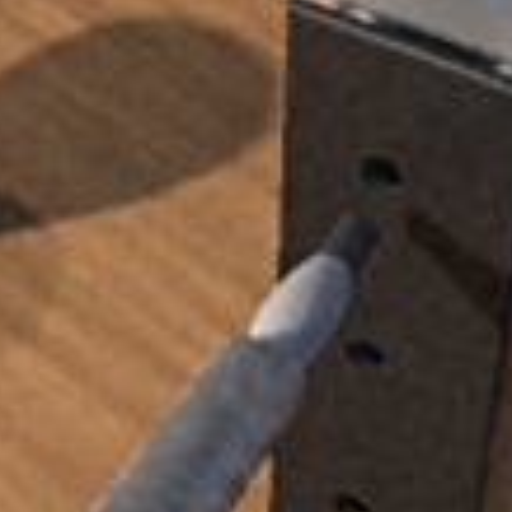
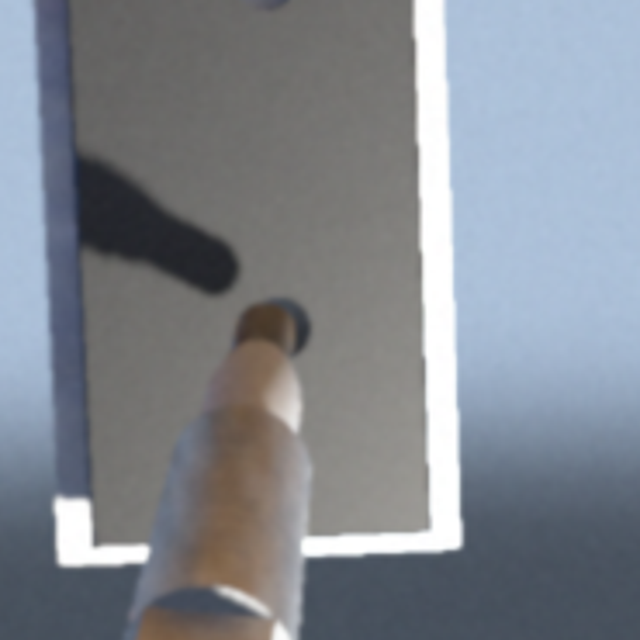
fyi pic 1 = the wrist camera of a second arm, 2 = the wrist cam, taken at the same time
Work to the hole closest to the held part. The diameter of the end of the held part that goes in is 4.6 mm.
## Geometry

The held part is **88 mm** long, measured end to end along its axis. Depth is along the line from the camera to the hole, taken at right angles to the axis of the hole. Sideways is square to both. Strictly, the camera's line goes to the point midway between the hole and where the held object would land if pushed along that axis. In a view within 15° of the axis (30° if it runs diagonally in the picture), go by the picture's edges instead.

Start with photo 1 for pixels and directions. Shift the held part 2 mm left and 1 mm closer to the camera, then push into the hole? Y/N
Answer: No. Tilt the held part's rear end 2° left and 12° farther from the camera, pivoting on its tip. Then make that move, and slide it straight in.
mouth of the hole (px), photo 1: (381, 175)
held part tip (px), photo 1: (359, 231)
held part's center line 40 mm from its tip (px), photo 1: (201, 458)
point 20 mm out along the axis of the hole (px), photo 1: (286, 291)
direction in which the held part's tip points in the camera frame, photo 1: [0.29, -0.51, 0.81]
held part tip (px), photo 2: (265, 328)
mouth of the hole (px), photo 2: (279, 328)
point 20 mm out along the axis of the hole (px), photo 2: (296, 374)
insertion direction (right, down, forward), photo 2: [0.00, -0.10, 1.00]
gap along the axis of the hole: 7 mm
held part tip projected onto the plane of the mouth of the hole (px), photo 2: (259, 313)
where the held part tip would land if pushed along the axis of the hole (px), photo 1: (393, 189)
